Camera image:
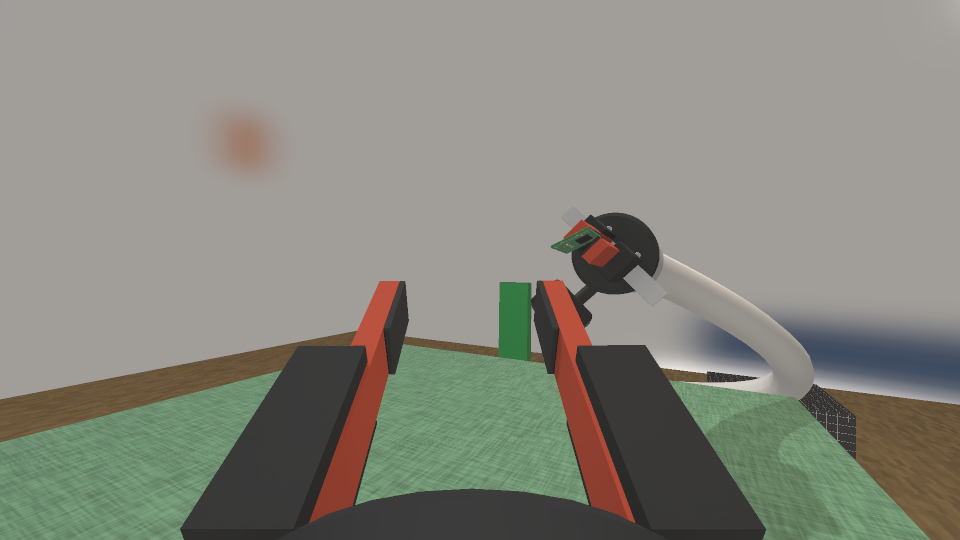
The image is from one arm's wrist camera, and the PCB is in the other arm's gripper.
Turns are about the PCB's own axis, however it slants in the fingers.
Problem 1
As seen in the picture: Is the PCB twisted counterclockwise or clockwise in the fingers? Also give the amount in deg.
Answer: Clockwise, 19°
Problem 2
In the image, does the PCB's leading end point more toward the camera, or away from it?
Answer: Toward
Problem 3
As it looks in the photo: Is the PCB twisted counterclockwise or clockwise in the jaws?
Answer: Clockwise
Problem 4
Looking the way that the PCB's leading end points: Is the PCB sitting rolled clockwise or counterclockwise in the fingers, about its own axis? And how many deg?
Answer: Counterclockwise, 19°
